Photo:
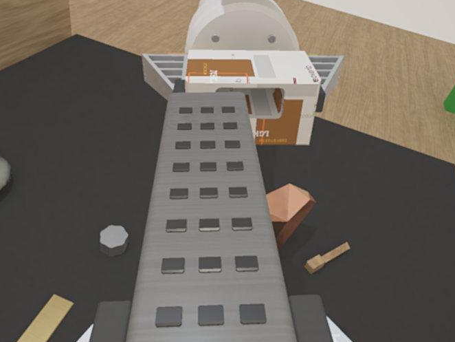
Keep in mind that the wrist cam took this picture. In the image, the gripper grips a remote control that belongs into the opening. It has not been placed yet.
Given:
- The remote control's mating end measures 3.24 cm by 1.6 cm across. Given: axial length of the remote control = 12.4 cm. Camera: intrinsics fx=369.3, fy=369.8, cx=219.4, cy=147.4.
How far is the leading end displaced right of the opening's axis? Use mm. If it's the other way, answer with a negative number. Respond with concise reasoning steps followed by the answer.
Leading end at (207, 108), opening at (249, 103)
Gap along the axis ≈ 16.9 mm
Pushed straight in, it lands at (207, 91)
Its miss has a component of 40.7 px left
Scale that way ≈ 2.1 px/mm
Offset = 40.7 / 2.1 = 19.4 mm
So: -19.4

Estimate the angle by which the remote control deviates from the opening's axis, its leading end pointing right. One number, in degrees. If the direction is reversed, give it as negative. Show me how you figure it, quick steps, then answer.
Leading end at (207, 108)
50 mm back along its center line: (208, 181)
If it were straight, that would be at (206, 183)
The difference has a component of 2.8 px right
At about 3.1 px/mm, that's 2.8 / 3.1 = 0.9 mm
Its tail end leans asin(0.9 / 50) = 1° that way, so its leading end points left
So: -1

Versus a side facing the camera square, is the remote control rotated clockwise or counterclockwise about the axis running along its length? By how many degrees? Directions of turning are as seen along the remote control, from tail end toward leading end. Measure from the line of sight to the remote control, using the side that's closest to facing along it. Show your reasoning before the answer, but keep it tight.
Across its leading end, its midline runs from (171, 109) to (242, 107)
Square to the camera, that would run from (171, 109) to (242, 107)
So it's rolled about 0°
So: 0°

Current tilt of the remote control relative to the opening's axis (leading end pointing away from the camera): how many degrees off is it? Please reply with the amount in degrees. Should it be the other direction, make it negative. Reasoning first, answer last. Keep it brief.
Leading end at (207, 108)
50 mm back along its center line: (208, 181)
If it were straight, that would be at (206, 183)
The difference has a component of 2.1 px toward the camera
At about 2.39 px/mm, that's 2.1 / 2.39 = 0.9 mm
Its tail end leans asin(0.9 / 50) = 1° that way, so its leading end points away from the camera
So: 1

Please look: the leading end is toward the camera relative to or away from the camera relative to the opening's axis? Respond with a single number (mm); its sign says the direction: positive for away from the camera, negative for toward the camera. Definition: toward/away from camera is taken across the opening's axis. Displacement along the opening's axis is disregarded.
-8.6
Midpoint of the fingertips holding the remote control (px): (210, 312)
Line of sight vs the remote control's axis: 28°
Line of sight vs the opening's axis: 29°
